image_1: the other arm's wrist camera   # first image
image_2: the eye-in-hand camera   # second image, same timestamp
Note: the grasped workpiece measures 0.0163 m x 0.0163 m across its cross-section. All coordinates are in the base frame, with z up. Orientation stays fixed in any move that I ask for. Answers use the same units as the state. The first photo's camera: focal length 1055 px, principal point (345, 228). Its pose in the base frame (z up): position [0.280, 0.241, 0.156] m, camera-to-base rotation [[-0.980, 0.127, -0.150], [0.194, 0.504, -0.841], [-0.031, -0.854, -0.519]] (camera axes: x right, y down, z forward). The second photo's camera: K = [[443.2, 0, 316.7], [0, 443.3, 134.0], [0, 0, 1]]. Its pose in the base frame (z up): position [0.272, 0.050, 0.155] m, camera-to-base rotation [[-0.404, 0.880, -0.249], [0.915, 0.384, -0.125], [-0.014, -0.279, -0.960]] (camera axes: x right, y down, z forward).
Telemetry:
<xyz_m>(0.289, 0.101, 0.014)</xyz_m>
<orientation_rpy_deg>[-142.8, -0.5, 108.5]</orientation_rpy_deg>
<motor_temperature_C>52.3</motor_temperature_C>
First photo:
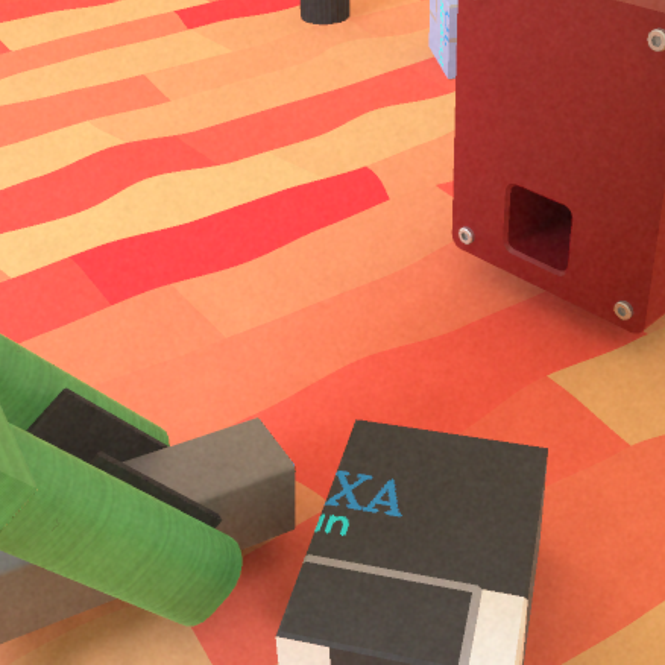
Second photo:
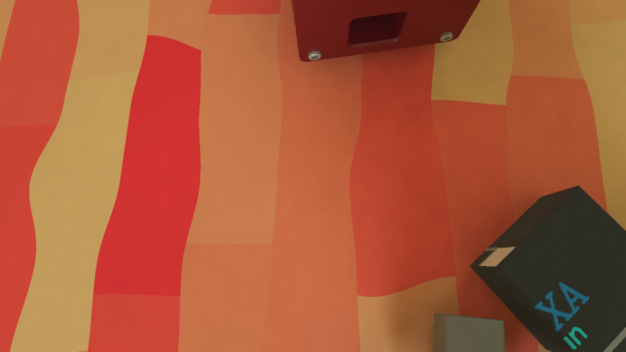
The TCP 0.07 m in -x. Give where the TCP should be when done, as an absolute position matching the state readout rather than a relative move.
(0.219, 0.101, 0.014)

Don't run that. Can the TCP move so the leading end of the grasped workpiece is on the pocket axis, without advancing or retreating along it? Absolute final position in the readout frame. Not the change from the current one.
(0.295, 0.092, 0.022)
